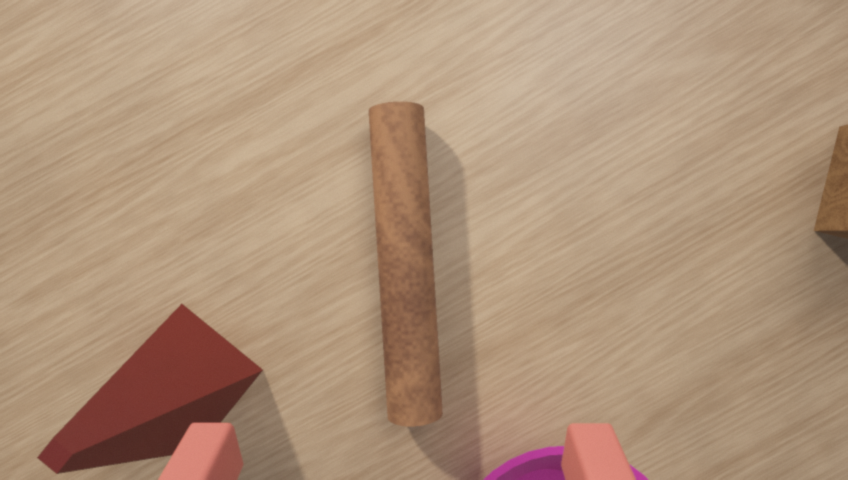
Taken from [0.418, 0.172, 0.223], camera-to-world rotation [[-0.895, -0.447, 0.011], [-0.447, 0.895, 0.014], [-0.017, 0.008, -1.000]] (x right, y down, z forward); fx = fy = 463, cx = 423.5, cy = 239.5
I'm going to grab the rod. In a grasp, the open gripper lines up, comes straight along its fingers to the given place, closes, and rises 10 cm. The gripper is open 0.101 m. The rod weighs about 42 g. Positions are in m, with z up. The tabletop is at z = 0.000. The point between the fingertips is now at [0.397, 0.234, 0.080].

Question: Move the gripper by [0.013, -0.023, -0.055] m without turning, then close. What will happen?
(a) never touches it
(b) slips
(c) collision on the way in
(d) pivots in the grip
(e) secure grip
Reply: b

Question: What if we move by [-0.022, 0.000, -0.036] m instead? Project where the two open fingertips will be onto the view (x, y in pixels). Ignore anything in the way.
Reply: [328, 428] and [589, 429]

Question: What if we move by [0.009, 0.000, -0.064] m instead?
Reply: [281, 371] and [505, 371]

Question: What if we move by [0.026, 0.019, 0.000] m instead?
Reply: [139, 459] and [460, 460]

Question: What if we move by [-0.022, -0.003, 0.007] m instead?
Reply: [302, 478] and [644, 479]

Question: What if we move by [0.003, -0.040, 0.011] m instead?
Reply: [276, 332] and [629, 331]
